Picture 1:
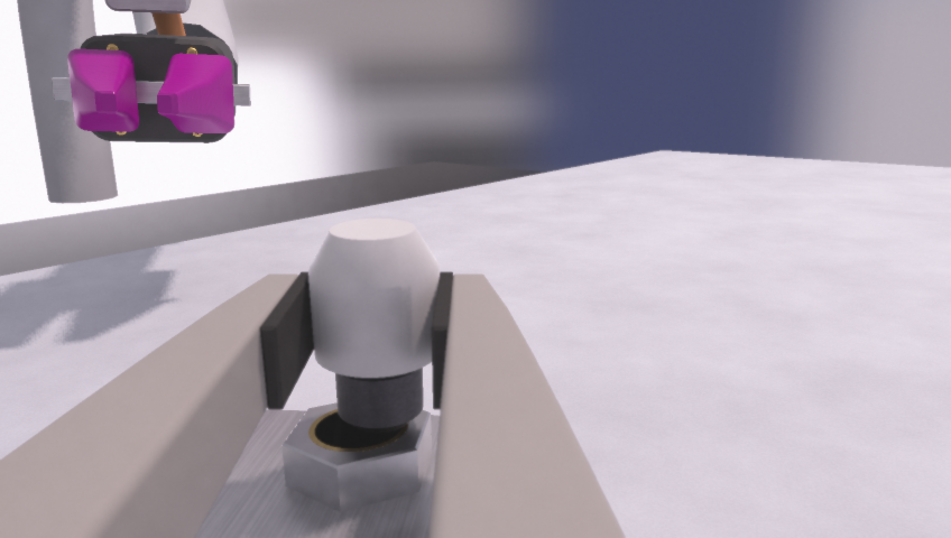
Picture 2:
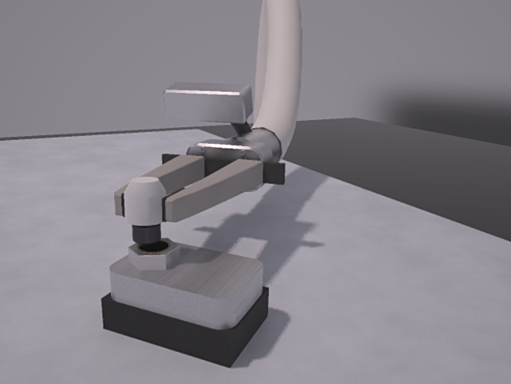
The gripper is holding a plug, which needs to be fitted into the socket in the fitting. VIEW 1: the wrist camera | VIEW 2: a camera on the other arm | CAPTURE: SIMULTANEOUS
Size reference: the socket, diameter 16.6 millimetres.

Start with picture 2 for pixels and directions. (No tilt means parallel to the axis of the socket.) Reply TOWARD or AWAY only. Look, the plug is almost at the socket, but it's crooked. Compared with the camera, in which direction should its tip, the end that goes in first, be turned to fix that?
AWAY
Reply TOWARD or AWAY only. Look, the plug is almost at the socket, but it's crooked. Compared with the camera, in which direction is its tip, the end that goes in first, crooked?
TOWARD
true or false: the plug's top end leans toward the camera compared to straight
false
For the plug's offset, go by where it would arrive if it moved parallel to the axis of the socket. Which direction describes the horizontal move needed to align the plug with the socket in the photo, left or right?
Right
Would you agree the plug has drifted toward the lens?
No
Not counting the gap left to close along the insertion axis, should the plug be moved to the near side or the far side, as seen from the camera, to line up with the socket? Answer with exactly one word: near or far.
near
